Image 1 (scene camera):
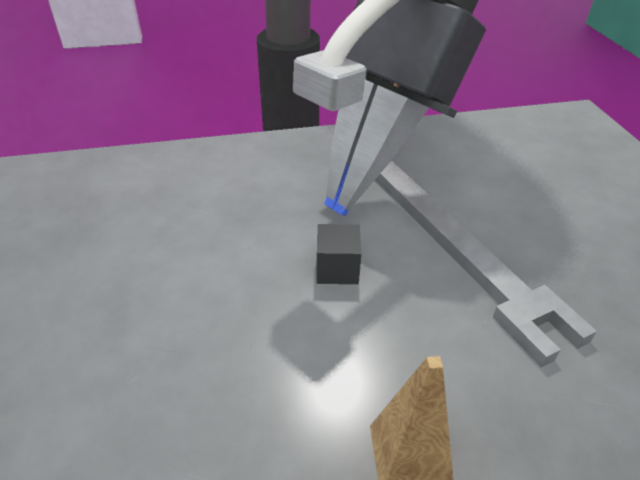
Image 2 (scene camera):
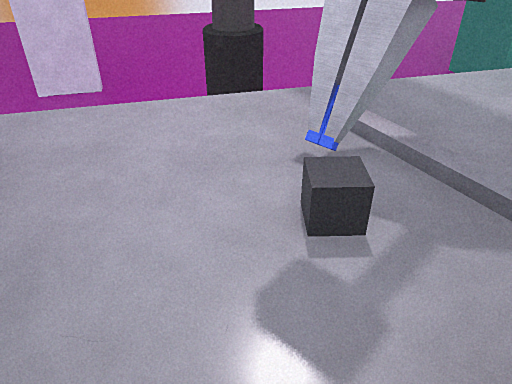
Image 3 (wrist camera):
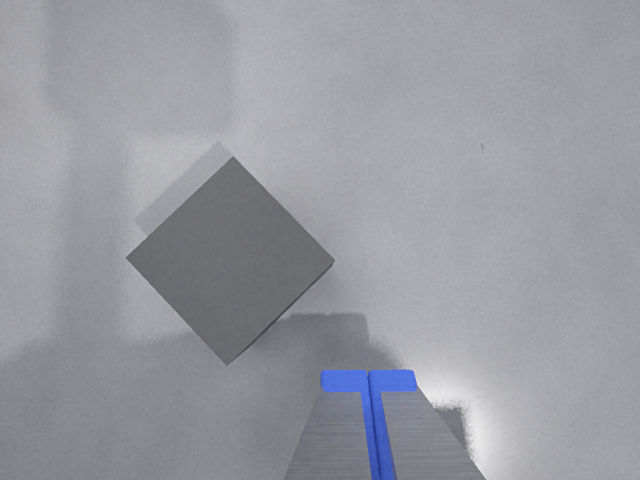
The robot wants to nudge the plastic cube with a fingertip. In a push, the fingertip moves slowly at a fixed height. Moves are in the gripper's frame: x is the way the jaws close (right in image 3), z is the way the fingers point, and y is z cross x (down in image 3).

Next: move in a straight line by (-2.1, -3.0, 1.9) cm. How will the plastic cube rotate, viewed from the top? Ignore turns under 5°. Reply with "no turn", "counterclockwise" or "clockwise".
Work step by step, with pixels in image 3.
The push goes from (366, 381) to (278, 231).
In image 3, it goes mostly up.
The center of mass is at (242, 262). Projected to the push's height, it's at (234, 260).
The push's line passes right of the center of mass.
Pushing up, right of the center of mass, turns it counterclockwise.
Answer: counterclockwise

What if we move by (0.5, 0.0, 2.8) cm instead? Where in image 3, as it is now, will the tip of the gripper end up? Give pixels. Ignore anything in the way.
(376, 311)

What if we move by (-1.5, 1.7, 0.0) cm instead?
(303, 432)
